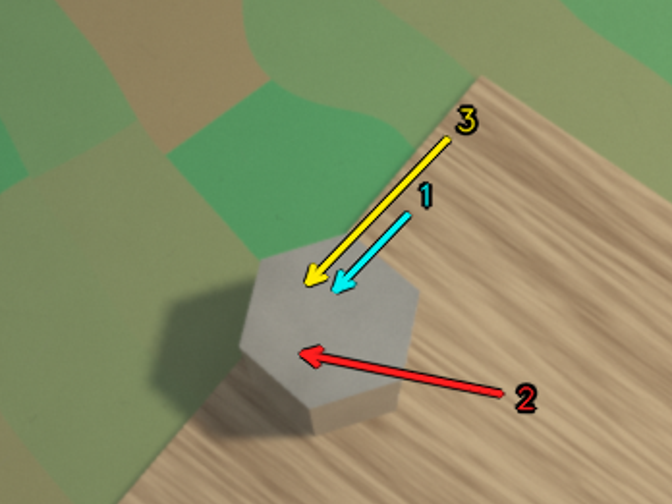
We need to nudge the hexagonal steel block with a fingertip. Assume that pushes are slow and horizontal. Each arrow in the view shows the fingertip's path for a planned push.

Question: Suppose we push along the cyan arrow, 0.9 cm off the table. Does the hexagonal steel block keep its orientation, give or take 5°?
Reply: No
